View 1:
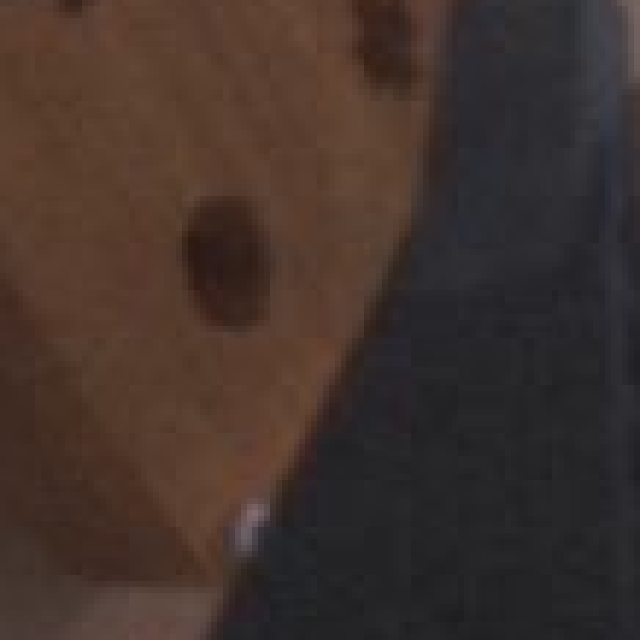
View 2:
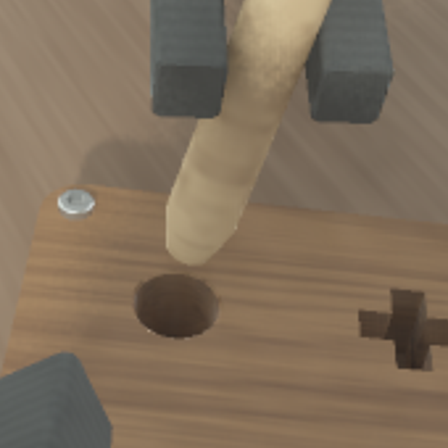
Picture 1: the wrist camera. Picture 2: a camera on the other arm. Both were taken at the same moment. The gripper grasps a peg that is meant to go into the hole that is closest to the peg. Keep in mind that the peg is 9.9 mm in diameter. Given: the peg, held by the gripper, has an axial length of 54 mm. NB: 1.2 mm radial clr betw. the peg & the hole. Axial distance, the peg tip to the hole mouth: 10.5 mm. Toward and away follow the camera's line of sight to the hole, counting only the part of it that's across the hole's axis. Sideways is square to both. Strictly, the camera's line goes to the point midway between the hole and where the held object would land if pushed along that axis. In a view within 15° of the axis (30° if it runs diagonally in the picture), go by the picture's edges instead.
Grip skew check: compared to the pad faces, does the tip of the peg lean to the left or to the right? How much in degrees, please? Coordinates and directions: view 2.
14° left
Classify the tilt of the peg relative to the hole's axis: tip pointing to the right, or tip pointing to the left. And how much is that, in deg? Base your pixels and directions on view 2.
13° left
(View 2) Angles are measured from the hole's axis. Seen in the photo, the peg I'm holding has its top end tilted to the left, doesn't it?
No
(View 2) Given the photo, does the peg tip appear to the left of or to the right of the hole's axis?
right
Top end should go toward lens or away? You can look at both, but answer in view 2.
toward
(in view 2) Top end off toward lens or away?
away
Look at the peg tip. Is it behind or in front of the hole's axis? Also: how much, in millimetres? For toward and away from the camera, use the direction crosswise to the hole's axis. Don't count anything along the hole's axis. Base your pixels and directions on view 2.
0 mm
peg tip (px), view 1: [323, 246]
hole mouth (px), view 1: [231, 263]
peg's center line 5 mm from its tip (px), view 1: [360, 237]
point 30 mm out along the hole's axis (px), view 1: [533, 217]
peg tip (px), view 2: [187, 251]
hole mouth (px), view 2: [176, 303]
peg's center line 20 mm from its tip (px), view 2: [235, 130]
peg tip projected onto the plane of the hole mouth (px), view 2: [181, 301]
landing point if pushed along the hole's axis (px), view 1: [226, 259]
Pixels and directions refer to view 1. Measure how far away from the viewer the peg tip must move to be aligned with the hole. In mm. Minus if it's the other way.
1
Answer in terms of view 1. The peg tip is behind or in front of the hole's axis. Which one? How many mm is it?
1 mm in front
